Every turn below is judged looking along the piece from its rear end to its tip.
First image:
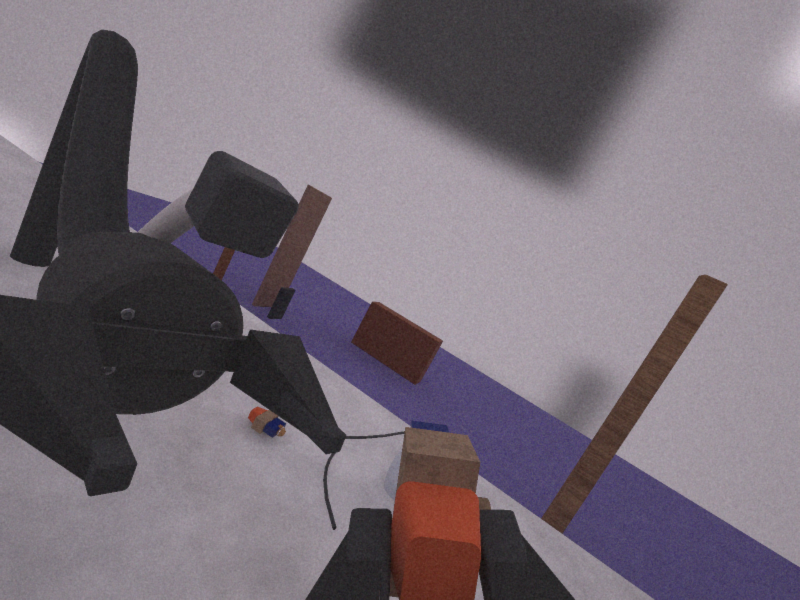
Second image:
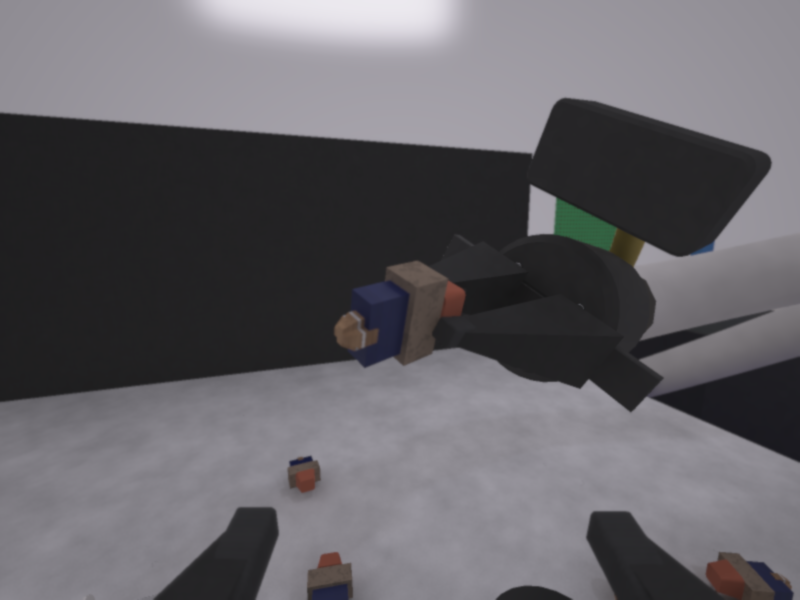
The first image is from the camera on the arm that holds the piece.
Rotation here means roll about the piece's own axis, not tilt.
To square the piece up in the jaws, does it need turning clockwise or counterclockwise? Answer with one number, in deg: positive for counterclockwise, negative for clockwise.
7.8
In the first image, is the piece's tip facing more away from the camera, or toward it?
away
